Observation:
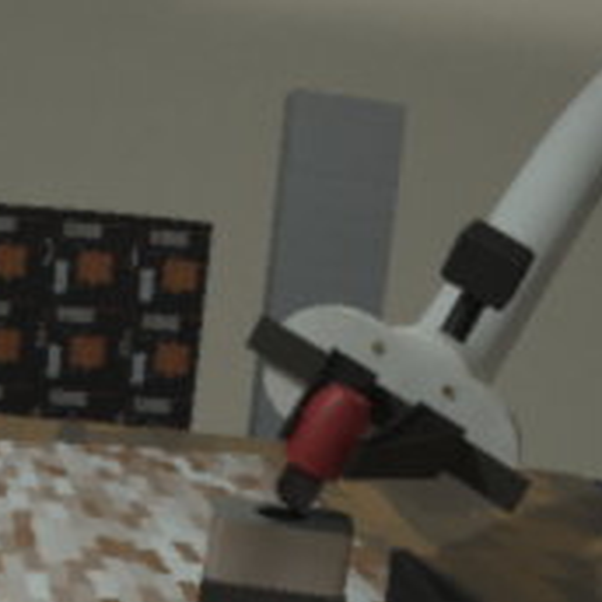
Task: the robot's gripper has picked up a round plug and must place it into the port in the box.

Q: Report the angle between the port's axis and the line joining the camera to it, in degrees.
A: 75 degrees
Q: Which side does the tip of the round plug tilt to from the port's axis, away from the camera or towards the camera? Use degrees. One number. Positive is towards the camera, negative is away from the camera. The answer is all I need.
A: -4
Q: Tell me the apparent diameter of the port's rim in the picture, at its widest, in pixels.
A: 45 px
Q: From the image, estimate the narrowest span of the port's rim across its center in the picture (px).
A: 12 px
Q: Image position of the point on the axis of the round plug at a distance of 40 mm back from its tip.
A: [350, 395]
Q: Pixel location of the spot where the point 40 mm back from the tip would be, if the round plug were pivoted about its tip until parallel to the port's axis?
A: [306, 379]
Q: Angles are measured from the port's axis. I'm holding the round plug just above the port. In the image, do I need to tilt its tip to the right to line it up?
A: Yes
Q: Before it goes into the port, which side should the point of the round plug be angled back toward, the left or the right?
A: It should be angled back toward the right.
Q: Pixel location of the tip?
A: [289, 501]
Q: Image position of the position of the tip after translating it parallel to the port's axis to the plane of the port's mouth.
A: [288, 512]
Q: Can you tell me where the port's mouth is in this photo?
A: [281, 514]
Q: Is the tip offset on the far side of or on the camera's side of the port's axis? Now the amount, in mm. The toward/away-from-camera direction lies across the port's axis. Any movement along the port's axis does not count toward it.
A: Unclear from this view: probably between 2.0 mm to the camera's side and 16.0 mm to the far side. A closer look or another angle would help.
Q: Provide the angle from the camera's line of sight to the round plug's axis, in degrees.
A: 73 degrees
